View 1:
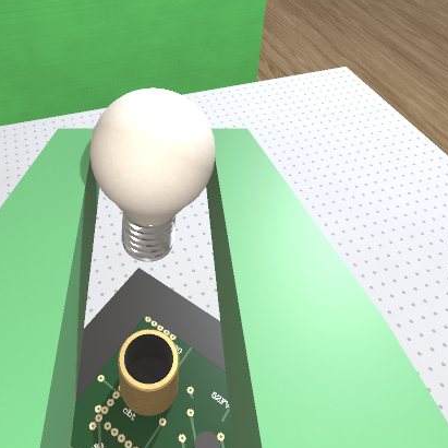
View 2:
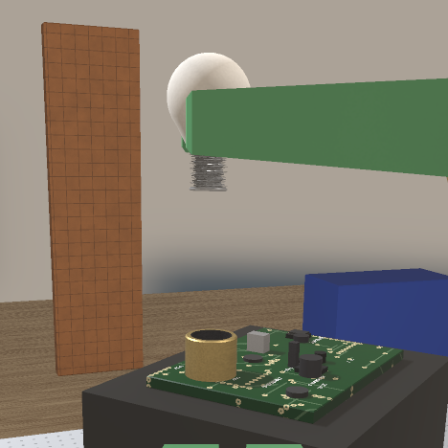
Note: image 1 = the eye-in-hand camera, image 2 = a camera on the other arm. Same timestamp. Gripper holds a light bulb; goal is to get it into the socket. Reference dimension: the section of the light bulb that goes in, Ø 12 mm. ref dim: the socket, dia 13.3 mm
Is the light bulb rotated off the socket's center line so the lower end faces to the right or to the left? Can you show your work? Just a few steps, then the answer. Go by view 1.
Lower end at (147, 241)
30 mm back along its center line: (153, 138)
If it were straight, that would be at (146, 138)
The difference has a component of 6.8 px to the right
At about 5.1 px/mm, that's 6.8 / 5.1 = 1.3 mm
Its top leans asin(1.3 / 30) = 2° that way, so its lower end points to the left
=> Left

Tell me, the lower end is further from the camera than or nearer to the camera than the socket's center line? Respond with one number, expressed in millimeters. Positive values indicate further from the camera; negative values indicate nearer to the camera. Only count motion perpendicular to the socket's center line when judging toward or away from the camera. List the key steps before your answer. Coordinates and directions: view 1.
View 1: lower end at (147, 241), socket at (148, 357)
View 2: lower end at (208, 190), socket at (211, 334)
Let g be the gap along the axis, d the offset away from view 1's camera, and s the offset to the right in view 1
s ≈ 0.1 mm
In view 1 it looks 22.9 mm out along the axis: 0.48 g + 0.88 d = 22.9
In view 2 it looks 43.6 mm out along the axis: 0.97 g - 0.03 d + 0.25 s = 43.6
Solving: g = 45.0 mm, d = 1.5 mm
=> 1.5
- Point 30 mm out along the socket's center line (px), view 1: (147, 288)
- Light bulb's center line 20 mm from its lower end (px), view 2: (208, 121)
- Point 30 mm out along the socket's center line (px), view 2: (212, 240)
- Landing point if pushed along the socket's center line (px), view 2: (206, 334)
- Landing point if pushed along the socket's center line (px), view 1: (148, 352)
